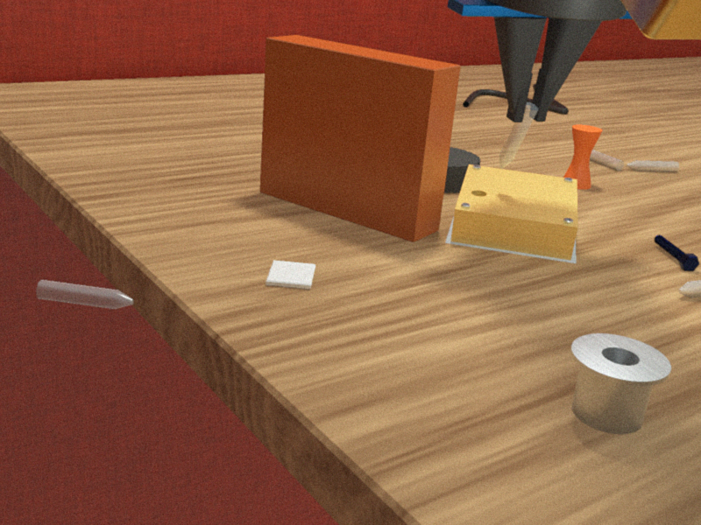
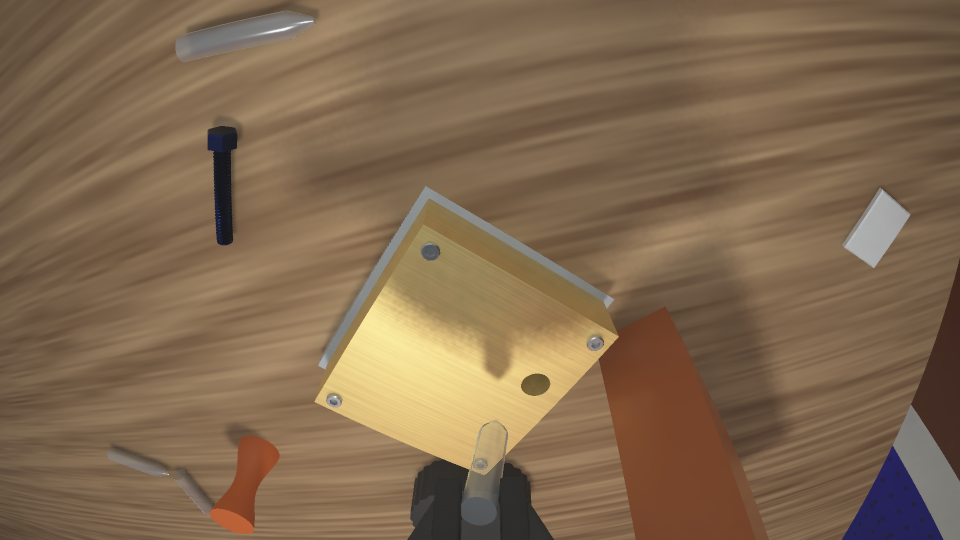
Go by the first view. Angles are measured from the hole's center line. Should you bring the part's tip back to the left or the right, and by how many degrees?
The right, 15°
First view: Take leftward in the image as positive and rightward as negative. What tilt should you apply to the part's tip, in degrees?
-15°
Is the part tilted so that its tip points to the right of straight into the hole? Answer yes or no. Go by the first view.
no
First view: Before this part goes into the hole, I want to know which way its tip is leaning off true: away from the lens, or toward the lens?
Away from the lens
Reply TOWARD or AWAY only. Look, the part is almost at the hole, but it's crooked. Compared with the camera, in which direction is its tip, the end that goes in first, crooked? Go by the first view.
AWAY
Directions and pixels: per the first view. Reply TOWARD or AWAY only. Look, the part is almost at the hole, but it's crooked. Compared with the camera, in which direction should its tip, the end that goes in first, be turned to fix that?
TOWARD
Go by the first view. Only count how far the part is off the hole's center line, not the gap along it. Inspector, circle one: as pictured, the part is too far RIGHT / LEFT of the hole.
Right
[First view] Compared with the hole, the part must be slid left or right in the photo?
Left
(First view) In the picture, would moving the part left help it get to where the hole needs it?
Yes
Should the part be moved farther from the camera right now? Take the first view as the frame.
No
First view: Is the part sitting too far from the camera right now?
Yes
